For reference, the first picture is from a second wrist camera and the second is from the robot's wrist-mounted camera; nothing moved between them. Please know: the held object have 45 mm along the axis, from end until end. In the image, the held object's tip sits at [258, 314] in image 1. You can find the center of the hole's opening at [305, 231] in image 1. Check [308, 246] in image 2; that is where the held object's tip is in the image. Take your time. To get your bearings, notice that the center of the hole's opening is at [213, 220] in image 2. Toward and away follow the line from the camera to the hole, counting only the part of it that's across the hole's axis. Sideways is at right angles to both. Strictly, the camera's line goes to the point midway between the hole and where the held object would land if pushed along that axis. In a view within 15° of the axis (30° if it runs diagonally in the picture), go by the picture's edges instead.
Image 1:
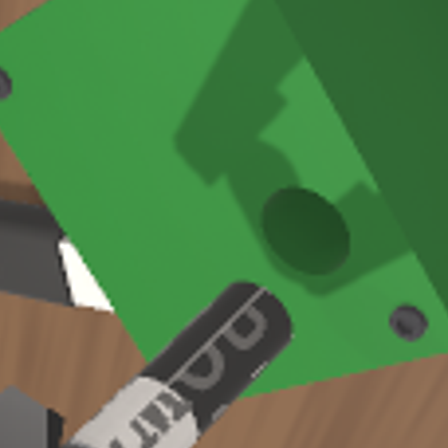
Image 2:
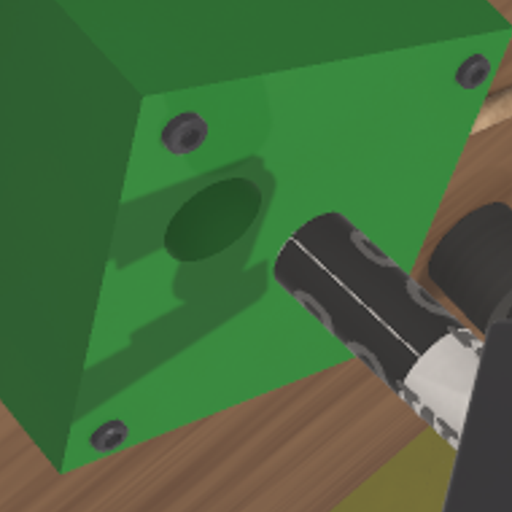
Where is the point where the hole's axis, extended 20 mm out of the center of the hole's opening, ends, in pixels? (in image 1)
[222, 316]
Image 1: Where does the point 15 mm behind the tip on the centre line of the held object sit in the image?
[188, 385]
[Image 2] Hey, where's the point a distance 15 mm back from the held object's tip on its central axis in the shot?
[401, 332]
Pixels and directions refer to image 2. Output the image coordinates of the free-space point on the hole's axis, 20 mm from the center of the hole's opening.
[321, 340]
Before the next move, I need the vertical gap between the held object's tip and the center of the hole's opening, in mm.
10.8 mm
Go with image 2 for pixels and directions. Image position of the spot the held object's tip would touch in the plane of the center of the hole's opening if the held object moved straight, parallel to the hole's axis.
[250, 183]
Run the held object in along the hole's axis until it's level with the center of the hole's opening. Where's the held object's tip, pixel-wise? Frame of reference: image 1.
[301, 269]
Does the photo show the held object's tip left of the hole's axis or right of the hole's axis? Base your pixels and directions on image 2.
Right
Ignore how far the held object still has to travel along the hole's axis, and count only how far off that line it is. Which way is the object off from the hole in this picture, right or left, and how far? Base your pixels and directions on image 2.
Right, 5.9 mm
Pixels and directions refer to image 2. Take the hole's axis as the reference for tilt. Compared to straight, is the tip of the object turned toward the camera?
Yes
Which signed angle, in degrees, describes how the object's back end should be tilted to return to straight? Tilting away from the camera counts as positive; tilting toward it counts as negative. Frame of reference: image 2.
-2.5°
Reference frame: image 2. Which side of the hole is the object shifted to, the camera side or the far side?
The camera side, 1.2 mm.
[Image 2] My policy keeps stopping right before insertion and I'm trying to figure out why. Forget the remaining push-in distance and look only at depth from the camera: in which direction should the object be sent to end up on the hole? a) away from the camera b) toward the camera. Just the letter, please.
a
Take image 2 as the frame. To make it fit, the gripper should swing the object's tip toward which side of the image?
Right
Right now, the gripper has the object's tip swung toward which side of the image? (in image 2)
Left
